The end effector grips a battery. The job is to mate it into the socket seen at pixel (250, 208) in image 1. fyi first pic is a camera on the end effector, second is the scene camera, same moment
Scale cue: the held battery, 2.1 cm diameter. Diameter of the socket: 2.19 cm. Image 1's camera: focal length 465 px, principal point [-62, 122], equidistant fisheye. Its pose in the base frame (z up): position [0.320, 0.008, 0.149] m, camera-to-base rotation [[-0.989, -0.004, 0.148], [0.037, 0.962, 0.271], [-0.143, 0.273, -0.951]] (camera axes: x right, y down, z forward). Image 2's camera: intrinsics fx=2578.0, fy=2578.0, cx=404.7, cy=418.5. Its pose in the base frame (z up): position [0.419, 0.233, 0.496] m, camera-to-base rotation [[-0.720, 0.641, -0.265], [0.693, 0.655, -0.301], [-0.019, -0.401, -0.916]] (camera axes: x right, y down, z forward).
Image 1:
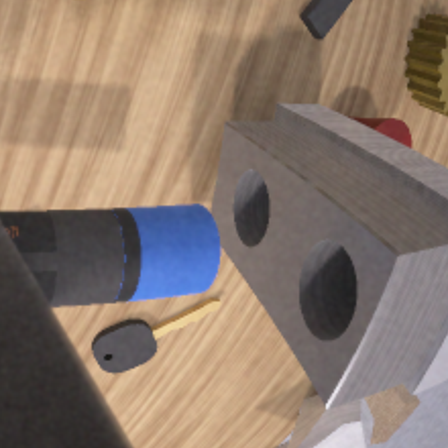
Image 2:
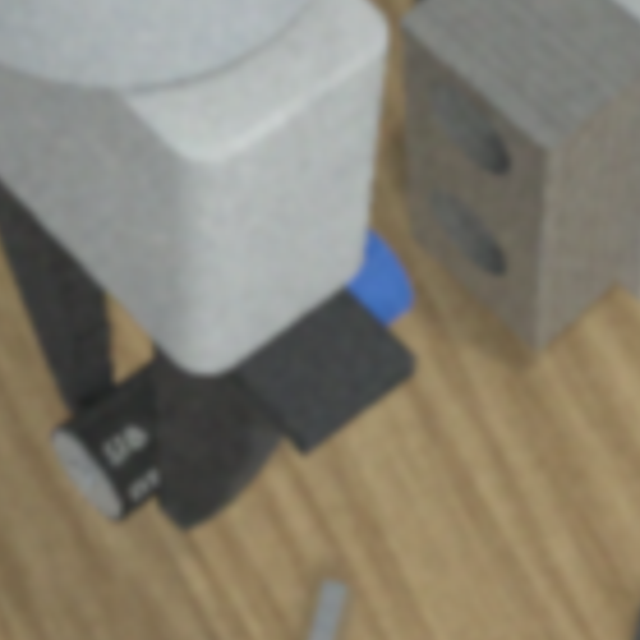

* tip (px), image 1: [198, 248]
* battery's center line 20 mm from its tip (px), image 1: [121, 255]
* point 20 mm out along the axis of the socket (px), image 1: [188, 211]
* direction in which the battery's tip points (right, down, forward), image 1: [1.00, 0.00, -0.02]
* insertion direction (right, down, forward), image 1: [0.99, 0.00, -0.15]
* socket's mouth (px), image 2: [468, 233]
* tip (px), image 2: [376, 265]
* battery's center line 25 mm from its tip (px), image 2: [276, 338]
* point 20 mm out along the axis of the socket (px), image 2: [395, 296]
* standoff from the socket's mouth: 24.5 mm
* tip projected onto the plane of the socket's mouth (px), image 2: [468, 186]
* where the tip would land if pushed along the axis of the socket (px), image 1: [282, 241]
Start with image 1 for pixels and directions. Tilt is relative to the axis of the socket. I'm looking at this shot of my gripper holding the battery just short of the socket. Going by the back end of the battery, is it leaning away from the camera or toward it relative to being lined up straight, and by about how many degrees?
Toward the camera, 7.3°
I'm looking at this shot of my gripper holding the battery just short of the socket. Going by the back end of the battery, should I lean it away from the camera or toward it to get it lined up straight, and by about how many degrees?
Away from the camera, 7.3°
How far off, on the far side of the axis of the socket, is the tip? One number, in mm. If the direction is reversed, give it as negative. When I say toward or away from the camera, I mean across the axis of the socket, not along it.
-16.8
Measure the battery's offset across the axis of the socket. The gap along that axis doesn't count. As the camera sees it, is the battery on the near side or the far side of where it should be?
the near side
